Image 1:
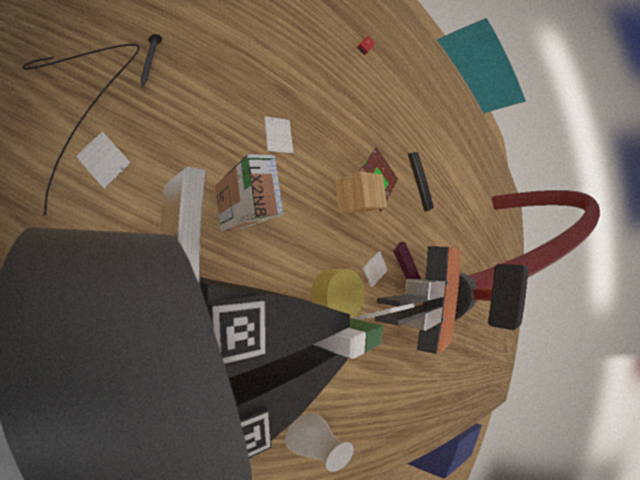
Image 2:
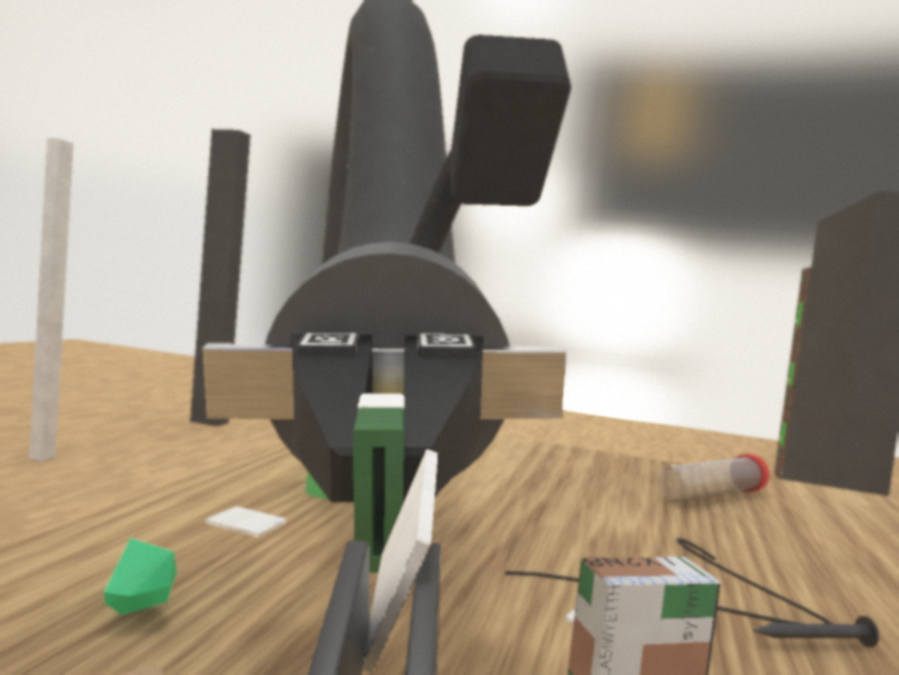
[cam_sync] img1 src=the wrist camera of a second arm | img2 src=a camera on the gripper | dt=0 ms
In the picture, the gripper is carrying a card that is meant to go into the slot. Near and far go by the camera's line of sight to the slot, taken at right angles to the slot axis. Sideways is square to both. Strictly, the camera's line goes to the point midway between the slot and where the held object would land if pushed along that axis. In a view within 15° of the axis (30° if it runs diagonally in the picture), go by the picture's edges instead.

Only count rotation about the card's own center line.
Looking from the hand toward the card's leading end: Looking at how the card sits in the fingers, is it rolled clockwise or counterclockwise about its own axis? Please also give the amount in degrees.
21° clockwise
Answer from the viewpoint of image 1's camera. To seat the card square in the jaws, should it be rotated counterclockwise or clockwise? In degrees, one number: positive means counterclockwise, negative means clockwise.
-21
